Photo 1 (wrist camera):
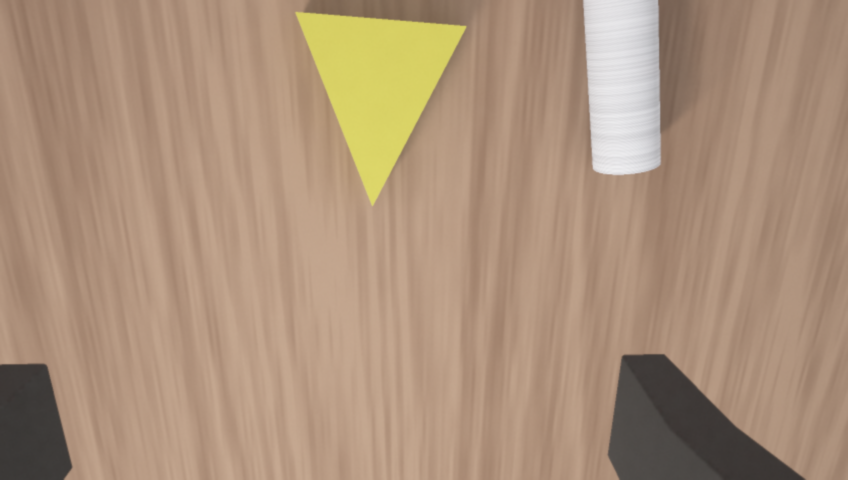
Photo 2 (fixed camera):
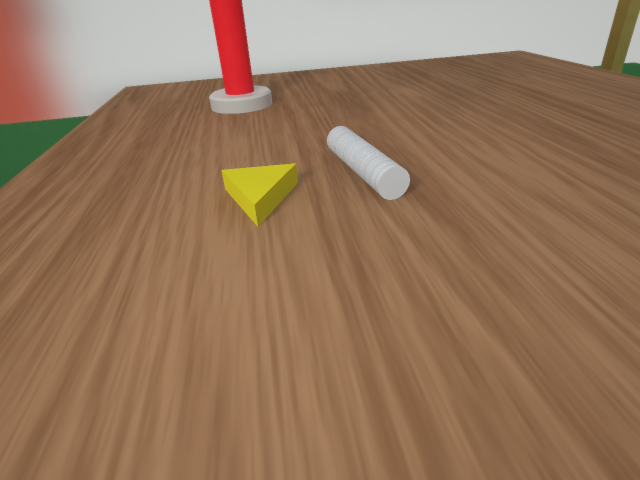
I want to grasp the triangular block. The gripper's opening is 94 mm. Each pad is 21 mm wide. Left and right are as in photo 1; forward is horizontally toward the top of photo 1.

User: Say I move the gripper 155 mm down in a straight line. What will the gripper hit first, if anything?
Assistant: Nothing
